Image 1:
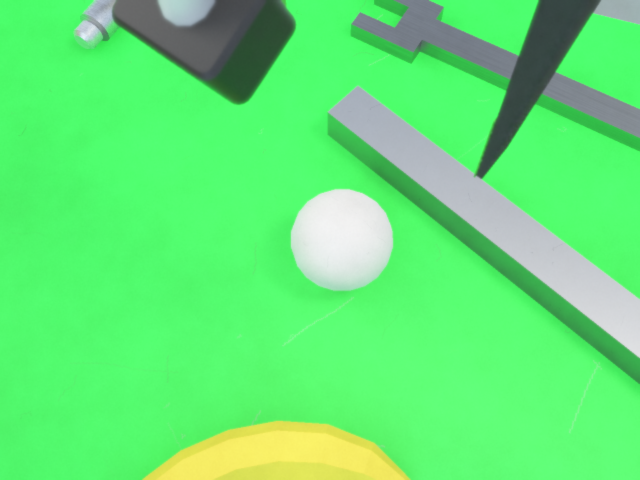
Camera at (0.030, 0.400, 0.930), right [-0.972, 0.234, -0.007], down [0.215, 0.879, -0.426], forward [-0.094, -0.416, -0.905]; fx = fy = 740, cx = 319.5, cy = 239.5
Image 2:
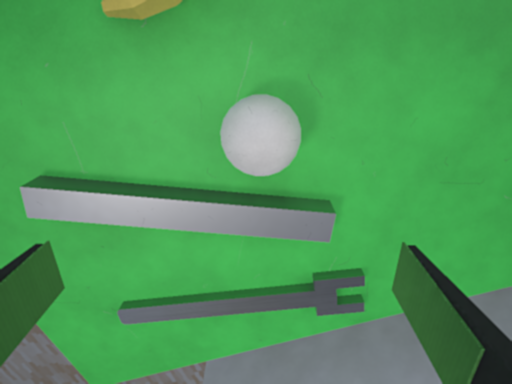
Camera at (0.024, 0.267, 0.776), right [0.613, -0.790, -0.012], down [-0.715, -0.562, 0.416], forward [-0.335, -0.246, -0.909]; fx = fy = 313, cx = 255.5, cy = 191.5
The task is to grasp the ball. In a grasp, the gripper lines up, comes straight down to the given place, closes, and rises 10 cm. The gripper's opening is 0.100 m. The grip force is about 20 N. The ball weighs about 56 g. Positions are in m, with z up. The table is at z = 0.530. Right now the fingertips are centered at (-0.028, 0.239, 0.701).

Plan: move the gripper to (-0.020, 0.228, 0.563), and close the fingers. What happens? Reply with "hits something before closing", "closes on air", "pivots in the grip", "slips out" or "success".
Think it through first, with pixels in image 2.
Open fingertips: (193, 140) and (337, 140)
Their height above the table: 0.033 m
Way in: clear.
The fingers overlap it by 0.024 m from their tips.
Width at the pads: 0.054 m
Once gripped, the pads press on it about 10° from head-on.
Weight: about 56 g
Center of mass: (260, 135), 0.002 m horizontally from the middle of where it's gripped
The pads can hold that.
Answer: success

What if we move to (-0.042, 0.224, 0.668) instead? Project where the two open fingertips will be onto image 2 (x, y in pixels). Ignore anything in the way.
(125, 255) and (363, 256)

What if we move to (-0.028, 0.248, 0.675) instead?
(76, 207) and (350, 207)

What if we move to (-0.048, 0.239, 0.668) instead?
(85, 245) and (327, 246)

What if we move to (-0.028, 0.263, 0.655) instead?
(69, 165) and (311, 165)

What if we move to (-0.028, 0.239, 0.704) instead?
(51, 271) and (400, 273)

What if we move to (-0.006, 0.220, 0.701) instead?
(149, 250) and (499, 251)

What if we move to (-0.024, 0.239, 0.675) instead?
(104, 213) and (376, 214)
